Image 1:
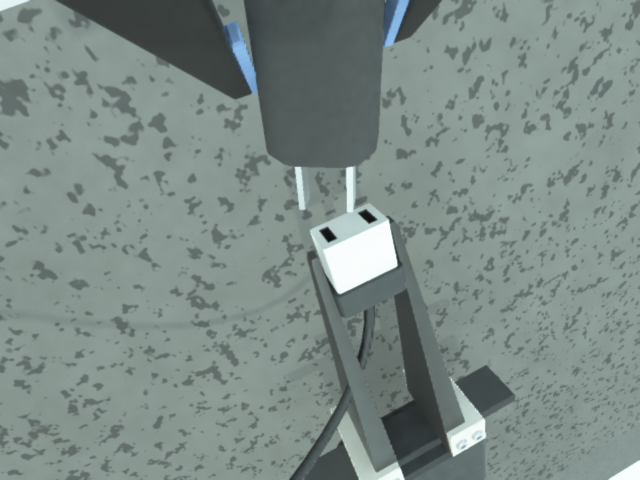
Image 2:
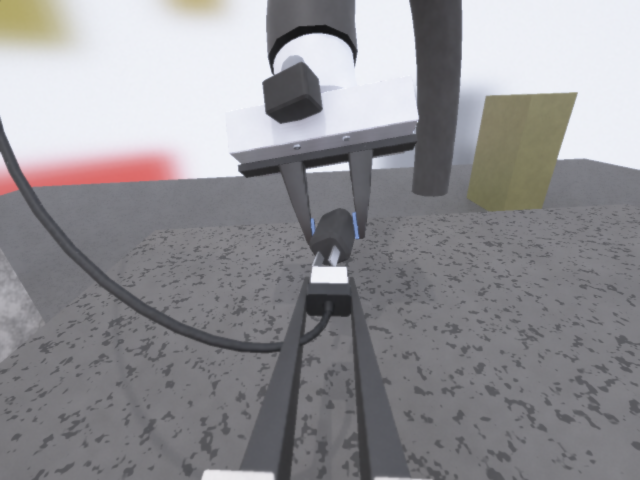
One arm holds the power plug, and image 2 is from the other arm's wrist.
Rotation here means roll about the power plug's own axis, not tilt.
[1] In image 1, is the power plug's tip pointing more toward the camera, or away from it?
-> away
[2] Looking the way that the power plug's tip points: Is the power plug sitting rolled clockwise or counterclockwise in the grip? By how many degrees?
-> clockwise, 22°
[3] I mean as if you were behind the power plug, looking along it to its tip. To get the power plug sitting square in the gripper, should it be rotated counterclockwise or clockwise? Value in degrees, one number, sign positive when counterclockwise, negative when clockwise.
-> +22
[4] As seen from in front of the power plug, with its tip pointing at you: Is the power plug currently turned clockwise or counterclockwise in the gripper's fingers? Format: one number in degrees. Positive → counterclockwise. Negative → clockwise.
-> +22
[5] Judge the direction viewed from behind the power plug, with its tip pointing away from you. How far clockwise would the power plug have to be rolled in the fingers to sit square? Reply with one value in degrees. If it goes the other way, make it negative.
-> -22
